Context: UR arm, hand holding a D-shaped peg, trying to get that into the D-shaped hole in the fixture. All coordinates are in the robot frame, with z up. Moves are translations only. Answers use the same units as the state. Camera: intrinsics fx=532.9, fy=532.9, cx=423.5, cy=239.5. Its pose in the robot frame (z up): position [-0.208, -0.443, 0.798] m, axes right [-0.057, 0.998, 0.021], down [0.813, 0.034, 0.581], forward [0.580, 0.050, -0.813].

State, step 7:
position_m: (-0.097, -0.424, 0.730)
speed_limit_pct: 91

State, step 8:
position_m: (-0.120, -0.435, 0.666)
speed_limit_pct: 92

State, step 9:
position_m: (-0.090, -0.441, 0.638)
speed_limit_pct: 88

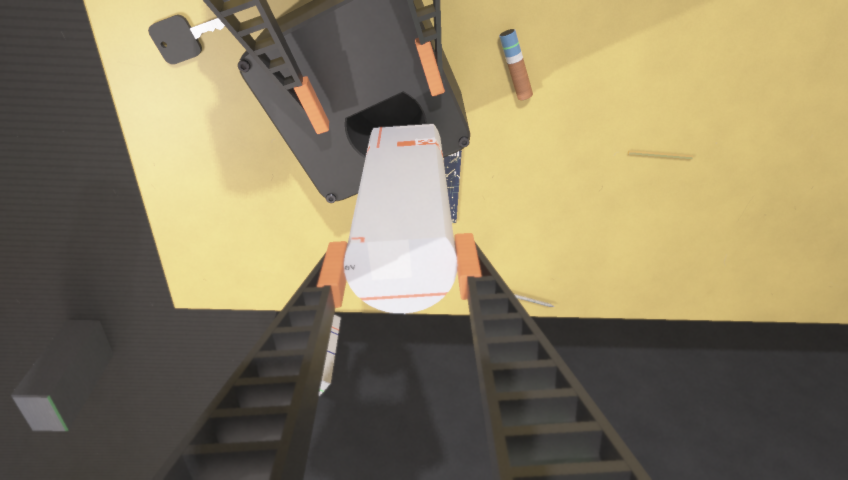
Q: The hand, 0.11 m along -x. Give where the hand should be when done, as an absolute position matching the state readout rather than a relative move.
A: (-0.200, -0.441, 0.638)
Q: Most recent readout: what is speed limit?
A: 88%
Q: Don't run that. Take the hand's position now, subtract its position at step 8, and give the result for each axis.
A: (0.030, -0.006, -0.028)
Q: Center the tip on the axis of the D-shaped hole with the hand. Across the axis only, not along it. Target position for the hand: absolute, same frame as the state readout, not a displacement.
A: (-0.094, -0.452, 0.638)
